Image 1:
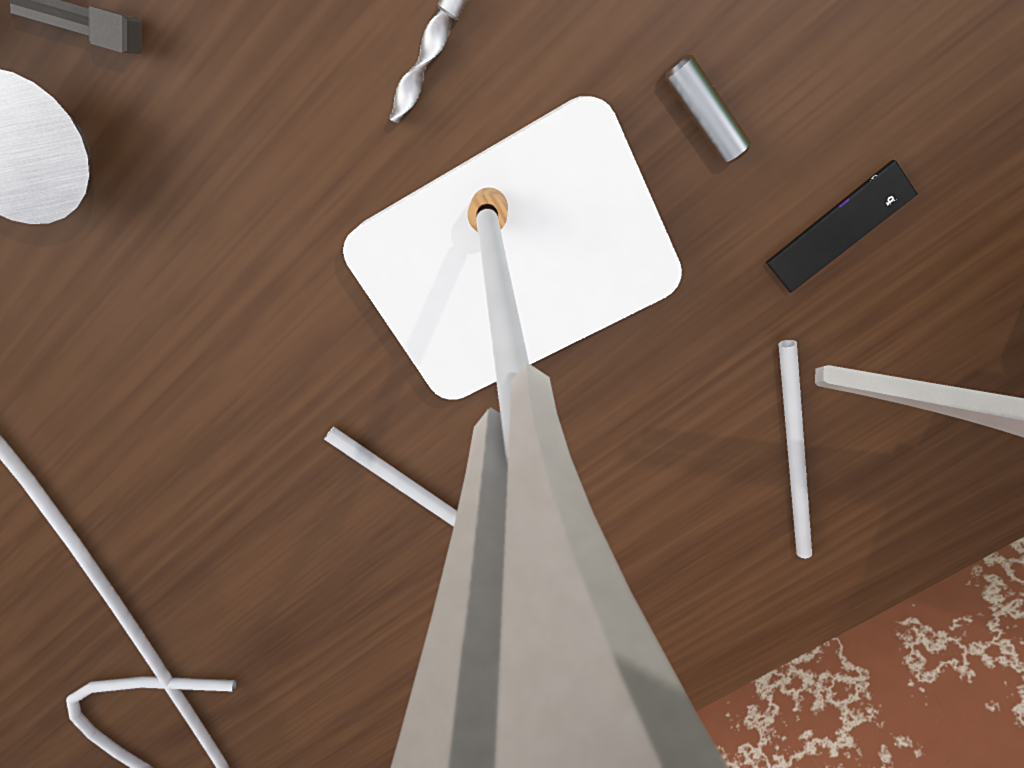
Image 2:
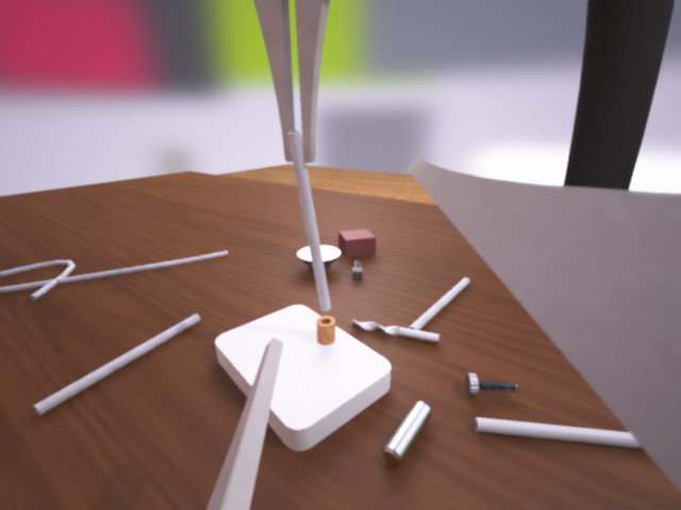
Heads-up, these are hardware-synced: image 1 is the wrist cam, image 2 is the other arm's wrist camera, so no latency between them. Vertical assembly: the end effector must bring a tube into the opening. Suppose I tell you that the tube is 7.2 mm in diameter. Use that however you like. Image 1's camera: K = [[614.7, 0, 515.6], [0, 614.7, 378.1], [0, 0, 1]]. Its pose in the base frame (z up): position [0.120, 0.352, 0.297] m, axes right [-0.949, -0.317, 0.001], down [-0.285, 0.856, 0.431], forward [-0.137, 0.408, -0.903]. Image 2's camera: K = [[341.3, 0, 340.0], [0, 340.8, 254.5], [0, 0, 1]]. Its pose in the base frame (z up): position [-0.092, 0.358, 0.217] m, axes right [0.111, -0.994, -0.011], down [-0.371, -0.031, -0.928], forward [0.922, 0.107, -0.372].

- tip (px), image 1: [487, 219]
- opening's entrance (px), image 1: [487, 214]
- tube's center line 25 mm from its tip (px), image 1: [492, 247]
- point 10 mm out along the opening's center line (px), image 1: [486, 220]
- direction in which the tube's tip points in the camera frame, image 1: [-0.10, -0.55, 0.83]
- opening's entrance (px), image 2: [325, 321]
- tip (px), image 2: [326, 307]
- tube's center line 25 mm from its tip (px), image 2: [320, 278]
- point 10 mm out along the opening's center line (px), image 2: [325, 309]
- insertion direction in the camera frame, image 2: [0.01, 0.93, 0.37]
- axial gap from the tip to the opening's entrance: 0.0111 m
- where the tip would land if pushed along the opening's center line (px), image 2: [326, 321]
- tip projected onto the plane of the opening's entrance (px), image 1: [488, 213]
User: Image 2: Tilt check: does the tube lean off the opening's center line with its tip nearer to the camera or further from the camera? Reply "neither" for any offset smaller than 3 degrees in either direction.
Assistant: further
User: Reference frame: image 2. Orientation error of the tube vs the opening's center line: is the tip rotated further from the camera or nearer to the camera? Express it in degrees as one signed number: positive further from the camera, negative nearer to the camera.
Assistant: 7
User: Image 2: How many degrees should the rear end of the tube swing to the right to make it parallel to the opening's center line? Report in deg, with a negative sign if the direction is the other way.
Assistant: 7
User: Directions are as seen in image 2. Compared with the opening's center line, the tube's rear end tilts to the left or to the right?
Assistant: left
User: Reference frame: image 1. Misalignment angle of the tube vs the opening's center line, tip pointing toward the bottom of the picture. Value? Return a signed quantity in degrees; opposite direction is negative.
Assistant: -8
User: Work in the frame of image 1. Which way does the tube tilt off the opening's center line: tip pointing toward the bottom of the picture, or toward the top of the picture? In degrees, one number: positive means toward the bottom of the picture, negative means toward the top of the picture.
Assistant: -8
